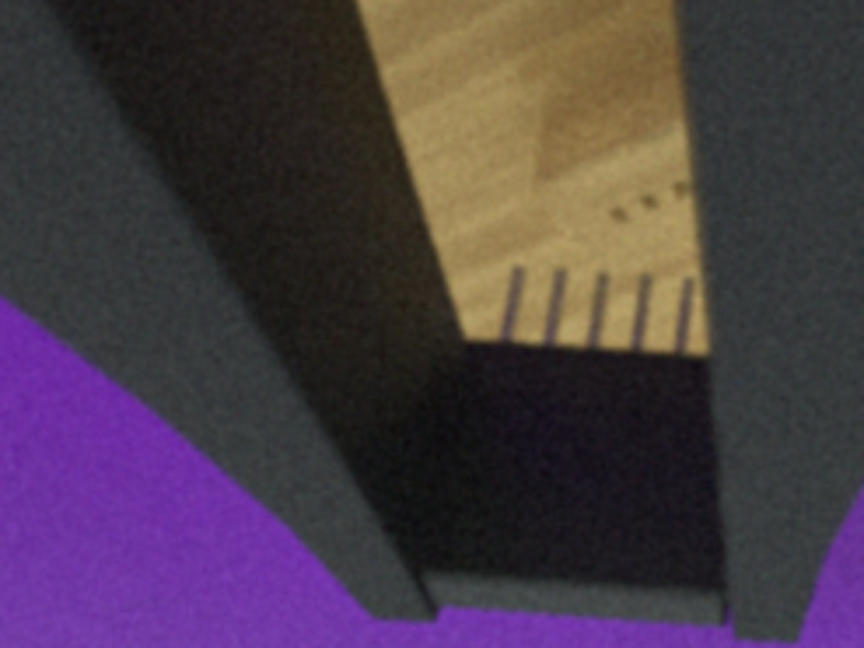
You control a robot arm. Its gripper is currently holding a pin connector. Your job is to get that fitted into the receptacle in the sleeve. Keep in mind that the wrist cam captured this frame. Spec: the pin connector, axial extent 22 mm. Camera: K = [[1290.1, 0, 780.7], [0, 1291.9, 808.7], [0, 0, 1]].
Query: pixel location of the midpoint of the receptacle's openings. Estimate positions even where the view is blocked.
[698, 184]
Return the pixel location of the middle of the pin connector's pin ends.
[625, 277]
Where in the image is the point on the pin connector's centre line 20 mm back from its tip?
[580, 571]
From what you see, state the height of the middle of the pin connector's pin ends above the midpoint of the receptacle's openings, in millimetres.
10.3 mm
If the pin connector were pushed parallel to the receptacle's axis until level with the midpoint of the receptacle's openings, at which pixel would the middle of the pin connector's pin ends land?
[644, 145]
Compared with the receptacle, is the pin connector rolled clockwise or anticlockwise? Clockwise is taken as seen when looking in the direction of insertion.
clockwise
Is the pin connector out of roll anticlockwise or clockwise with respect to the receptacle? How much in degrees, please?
clockwise, 30°
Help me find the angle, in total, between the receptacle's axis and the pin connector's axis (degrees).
1°
